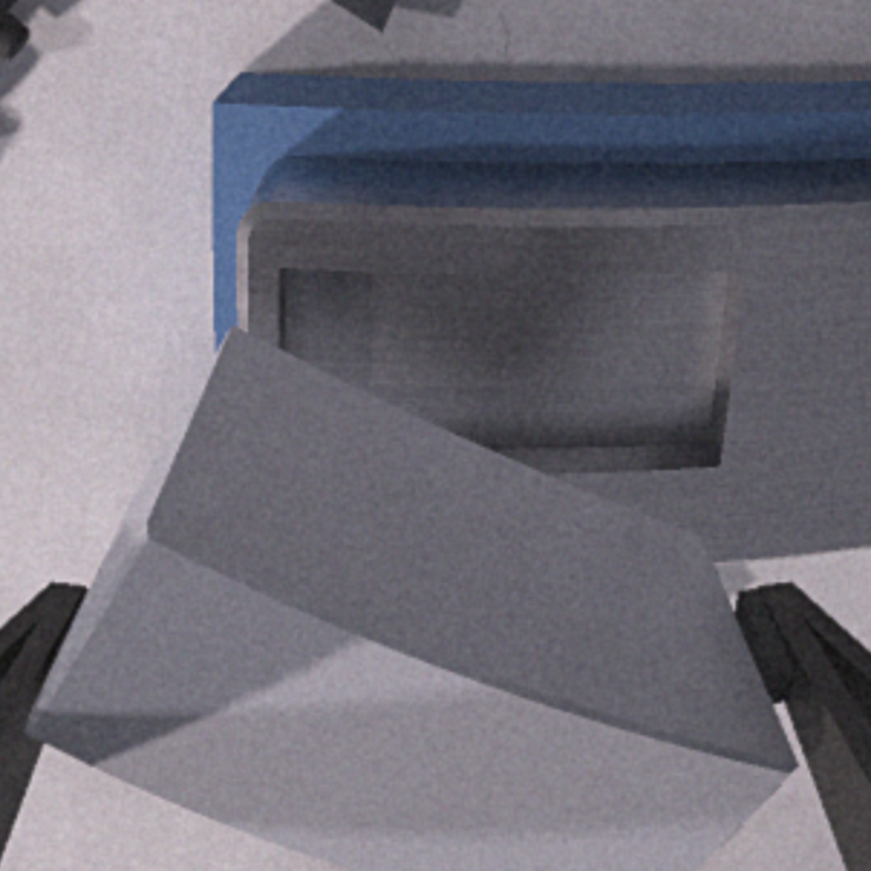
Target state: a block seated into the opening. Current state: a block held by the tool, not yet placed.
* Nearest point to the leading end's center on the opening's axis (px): (528, 491)
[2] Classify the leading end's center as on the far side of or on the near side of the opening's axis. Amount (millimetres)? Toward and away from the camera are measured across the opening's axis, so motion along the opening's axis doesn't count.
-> Far side, 4.6 mm
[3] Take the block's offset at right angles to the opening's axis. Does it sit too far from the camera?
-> Yes.
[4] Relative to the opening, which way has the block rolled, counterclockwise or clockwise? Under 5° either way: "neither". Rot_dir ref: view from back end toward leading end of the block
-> Clockwise
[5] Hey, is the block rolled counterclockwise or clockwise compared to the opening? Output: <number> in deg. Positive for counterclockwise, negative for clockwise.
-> -27
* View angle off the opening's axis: 26°
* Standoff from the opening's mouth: 30.0 mm
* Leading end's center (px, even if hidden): (416, 532)
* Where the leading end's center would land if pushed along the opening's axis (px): (417, 415)
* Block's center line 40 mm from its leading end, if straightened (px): (414, 776)
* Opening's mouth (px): (509, 379)
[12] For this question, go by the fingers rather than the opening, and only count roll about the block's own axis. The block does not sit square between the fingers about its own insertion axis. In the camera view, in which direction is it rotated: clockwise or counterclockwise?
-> Clockwise
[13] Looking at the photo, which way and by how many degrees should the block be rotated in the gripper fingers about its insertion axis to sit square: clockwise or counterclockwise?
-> counterclockwise, 29°
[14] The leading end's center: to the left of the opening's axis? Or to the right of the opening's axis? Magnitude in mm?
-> Left, 12.9 mm
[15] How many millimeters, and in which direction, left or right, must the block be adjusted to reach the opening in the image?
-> 12.9 mm, right
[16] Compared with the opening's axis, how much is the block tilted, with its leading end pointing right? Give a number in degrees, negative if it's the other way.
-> 0
